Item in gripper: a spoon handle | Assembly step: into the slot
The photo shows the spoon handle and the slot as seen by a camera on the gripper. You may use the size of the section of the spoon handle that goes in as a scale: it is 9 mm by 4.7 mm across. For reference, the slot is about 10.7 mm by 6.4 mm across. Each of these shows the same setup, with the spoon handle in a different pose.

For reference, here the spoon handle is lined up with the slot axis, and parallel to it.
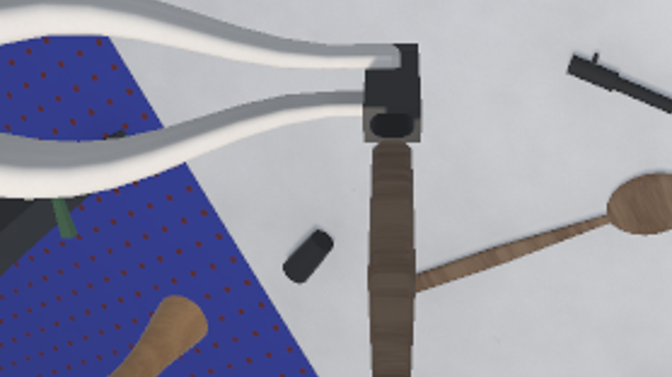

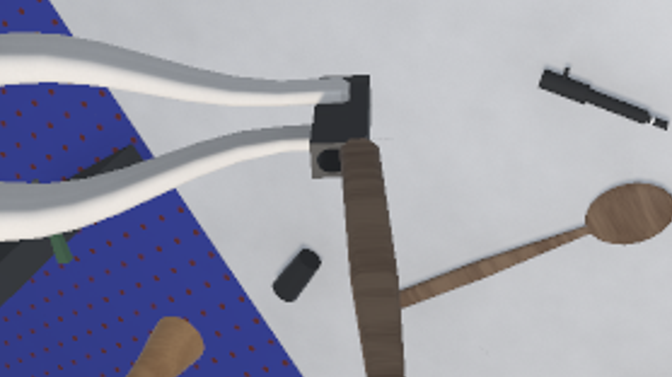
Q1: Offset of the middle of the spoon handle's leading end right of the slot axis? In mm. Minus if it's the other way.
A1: 4.3
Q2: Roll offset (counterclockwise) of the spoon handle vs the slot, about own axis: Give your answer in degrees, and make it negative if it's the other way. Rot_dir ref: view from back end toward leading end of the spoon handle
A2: -2
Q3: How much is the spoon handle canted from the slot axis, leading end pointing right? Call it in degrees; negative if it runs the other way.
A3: -4
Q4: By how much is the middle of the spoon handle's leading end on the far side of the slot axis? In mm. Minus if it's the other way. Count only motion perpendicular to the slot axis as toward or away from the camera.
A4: -10.7
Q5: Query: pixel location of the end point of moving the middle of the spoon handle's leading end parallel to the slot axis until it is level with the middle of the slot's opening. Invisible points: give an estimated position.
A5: (360,121)

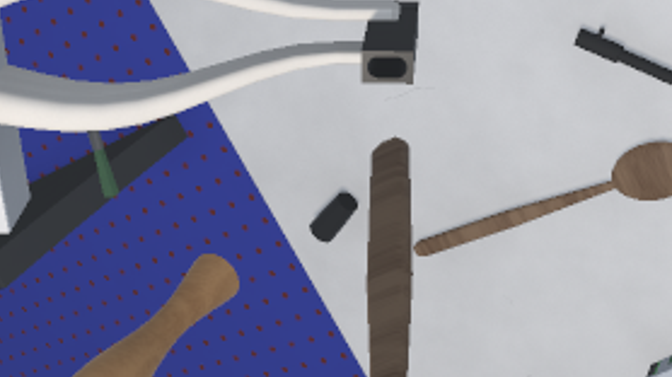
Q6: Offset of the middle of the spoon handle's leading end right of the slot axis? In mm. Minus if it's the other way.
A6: 3.5
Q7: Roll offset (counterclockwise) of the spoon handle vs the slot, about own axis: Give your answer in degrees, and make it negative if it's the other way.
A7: 25
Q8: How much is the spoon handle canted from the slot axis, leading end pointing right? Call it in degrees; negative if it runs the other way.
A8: -3
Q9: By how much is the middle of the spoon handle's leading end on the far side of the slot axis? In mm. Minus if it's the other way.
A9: -1.1
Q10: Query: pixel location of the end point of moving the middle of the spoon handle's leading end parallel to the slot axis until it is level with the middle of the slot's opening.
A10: (400,65)

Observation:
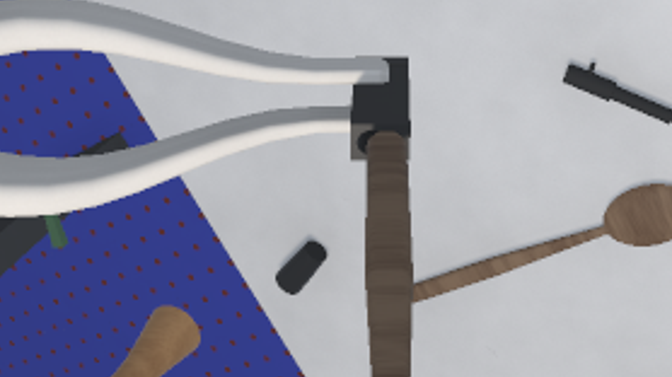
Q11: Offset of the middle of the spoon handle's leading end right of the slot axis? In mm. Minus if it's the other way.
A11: 1.5
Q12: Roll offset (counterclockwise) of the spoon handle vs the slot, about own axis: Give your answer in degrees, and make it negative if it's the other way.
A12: 0
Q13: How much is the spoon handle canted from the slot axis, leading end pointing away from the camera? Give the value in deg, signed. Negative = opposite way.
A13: -1
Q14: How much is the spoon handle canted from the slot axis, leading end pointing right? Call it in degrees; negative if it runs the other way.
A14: -1
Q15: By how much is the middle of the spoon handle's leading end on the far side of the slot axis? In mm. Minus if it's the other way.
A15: -2.1
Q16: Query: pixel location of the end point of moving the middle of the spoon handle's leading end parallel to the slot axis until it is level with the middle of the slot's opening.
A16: (386,134)

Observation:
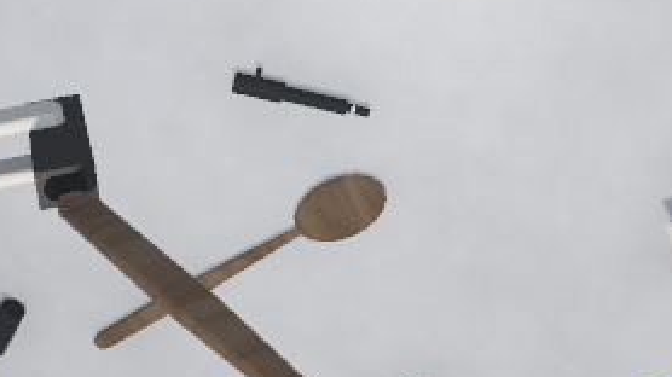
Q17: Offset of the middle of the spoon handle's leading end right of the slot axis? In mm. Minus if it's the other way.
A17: 0.0
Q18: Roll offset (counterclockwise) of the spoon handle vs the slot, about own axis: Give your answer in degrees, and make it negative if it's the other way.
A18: 0
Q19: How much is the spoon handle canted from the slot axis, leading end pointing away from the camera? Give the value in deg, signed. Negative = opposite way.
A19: 0
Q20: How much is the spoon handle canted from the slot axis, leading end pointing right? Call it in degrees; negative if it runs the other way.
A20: -19
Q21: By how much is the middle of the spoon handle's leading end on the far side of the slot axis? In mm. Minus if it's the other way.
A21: 1.6
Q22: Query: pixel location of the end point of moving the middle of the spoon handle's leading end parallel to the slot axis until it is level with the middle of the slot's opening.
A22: (68,192)

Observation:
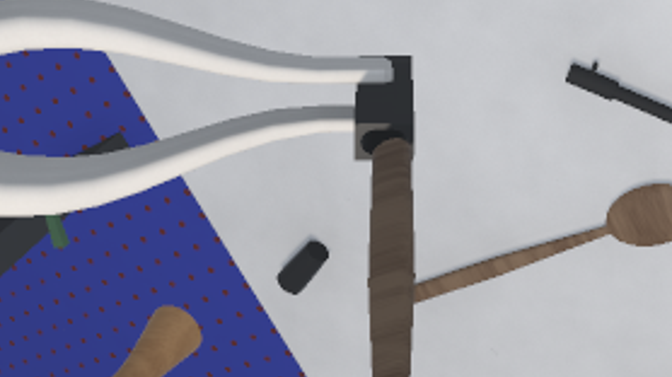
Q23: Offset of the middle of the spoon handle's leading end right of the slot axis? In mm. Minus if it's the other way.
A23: 1.8
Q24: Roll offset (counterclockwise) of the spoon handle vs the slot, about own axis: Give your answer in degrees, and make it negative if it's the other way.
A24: 19
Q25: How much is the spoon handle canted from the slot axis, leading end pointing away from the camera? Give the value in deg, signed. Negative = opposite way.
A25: 0
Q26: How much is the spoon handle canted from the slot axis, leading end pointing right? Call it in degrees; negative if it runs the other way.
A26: 0
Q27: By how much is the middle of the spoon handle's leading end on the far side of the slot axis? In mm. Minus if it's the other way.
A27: 0.5
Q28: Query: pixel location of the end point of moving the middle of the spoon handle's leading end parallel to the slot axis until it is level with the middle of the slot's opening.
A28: (391,144)

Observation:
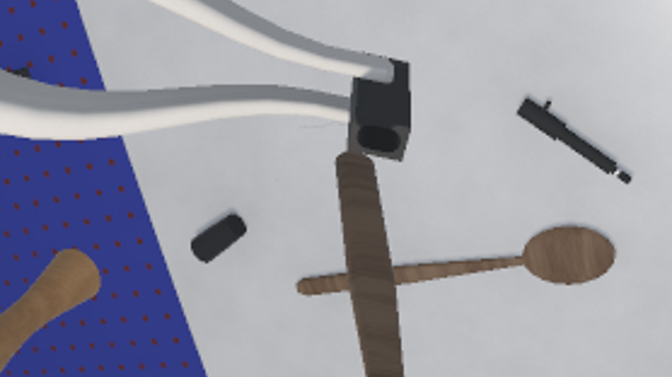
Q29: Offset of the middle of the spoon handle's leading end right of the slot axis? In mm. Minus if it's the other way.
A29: -5.7
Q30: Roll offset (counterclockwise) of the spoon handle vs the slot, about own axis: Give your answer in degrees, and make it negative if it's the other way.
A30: -1
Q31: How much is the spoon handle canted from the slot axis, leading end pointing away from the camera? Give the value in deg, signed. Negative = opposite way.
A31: 2
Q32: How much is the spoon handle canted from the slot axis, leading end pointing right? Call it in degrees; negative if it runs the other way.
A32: -5
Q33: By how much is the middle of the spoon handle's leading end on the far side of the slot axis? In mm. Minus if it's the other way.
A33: -1.2
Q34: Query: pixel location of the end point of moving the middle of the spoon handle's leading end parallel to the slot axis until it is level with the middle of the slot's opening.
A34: (355,133)

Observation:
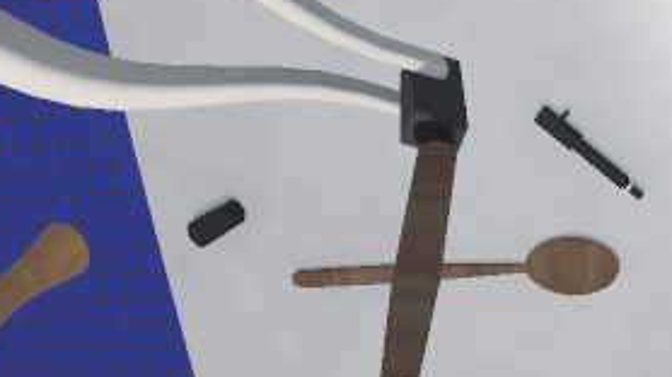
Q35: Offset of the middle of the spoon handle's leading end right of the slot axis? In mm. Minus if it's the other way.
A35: 0.7
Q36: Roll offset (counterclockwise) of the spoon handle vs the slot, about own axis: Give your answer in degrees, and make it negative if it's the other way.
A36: 19
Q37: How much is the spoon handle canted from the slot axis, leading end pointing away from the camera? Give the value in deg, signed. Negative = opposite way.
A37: 1
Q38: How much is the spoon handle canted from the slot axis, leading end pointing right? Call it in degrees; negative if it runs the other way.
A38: 6
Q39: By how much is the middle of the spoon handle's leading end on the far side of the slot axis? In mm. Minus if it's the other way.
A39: -1.5
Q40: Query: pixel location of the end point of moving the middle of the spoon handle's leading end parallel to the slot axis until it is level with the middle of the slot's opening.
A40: (436,128)
